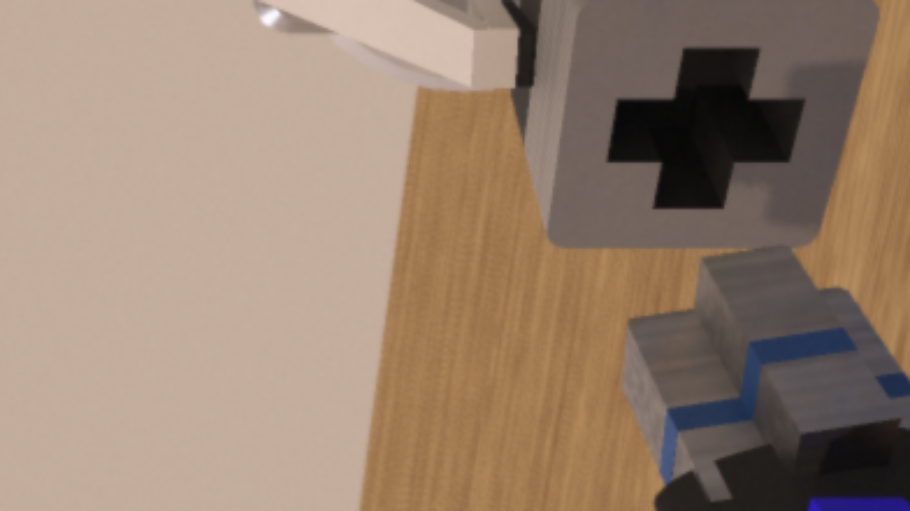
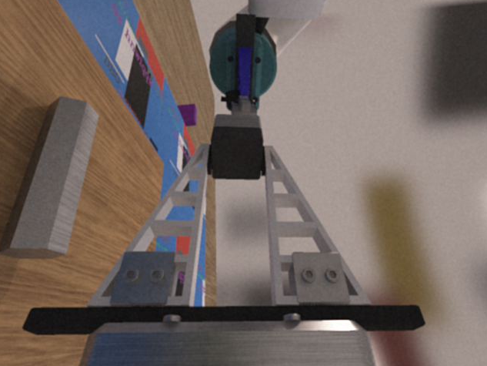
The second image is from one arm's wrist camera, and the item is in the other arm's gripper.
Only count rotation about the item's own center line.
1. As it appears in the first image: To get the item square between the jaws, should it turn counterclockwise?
no

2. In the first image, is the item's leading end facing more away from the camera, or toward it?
away

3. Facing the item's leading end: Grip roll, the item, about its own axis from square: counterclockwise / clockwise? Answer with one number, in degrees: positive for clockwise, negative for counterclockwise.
+5.7
